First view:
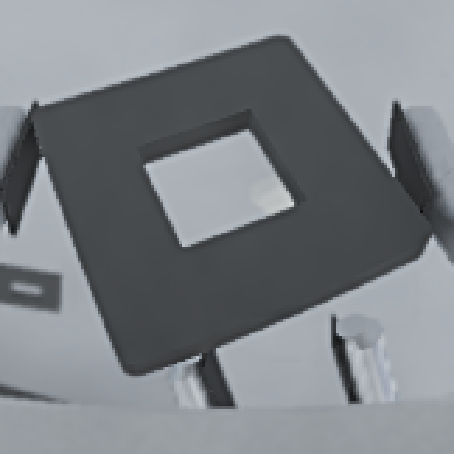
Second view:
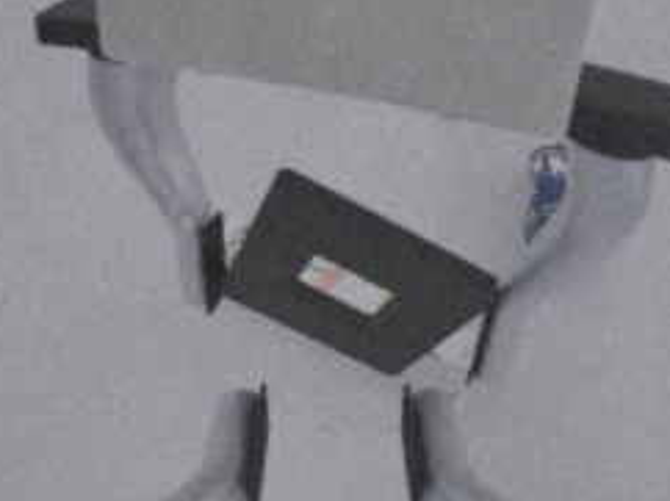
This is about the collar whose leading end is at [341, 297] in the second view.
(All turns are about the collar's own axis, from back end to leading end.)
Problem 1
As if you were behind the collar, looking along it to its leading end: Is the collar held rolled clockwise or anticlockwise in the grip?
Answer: Anticlockwise
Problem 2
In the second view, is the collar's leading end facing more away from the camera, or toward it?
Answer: Toward
